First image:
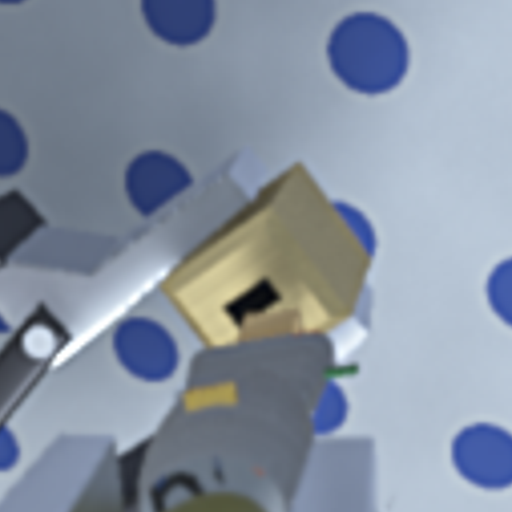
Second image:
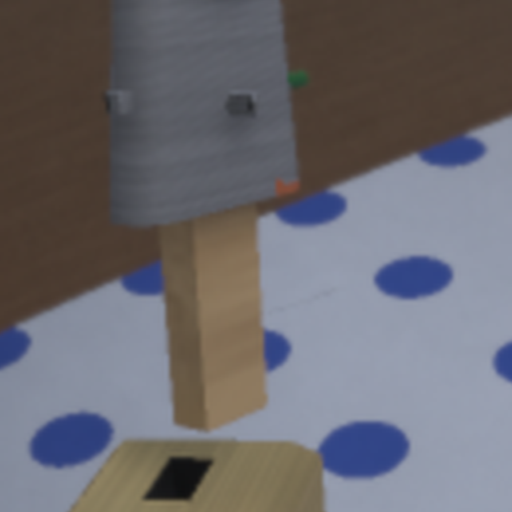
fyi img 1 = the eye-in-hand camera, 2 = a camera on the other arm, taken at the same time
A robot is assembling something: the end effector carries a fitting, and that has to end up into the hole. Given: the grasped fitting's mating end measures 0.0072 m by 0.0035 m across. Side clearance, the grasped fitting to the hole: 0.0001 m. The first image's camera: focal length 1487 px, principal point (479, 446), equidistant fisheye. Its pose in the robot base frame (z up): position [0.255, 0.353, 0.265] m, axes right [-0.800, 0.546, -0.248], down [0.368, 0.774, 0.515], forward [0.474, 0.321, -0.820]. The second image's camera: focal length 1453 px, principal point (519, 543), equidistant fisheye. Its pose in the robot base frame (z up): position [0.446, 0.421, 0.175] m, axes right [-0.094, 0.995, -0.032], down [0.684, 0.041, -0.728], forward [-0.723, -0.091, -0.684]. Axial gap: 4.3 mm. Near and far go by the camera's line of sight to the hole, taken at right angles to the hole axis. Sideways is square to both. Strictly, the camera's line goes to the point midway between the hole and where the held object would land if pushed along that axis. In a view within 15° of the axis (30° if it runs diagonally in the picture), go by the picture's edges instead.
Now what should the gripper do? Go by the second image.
Swing the fitting's tail end 5° nearer to the camera, pivoting on its tip. Twist it 26° anticlockwise, as seen from its tail end. Shift the fitting 0.38 cm to the left and 0.12 cm nearer to the camera. Then guide it straight in.
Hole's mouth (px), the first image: (252, 303)
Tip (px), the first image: (275, 323)
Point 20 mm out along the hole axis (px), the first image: (222, 356)
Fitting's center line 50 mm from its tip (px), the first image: (228, 468)
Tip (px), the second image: (221, 416)
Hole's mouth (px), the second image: (179, 478)
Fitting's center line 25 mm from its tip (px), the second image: (202, 95)
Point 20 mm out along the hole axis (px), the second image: (152, 232)
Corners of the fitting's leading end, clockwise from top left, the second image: (174, 426), (234, 400), (267, 407), (207, 433)
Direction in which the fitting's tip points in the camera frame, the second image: [0.00, 0.92, 0.40]
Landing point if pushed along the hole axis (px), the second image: (226, 466)
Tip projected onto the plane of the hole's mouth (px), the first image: (280, 312)
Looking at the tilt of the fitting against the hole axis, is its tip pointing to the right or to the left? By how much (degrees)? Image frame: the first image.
Left, 2°
